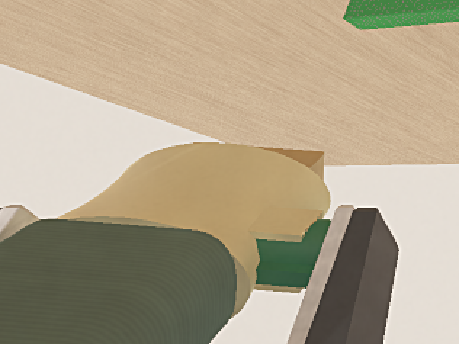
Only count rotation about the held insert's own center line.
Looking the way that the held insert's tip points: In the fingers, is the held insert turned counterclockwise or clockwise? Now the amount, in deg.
Clockwise, 2 degrees
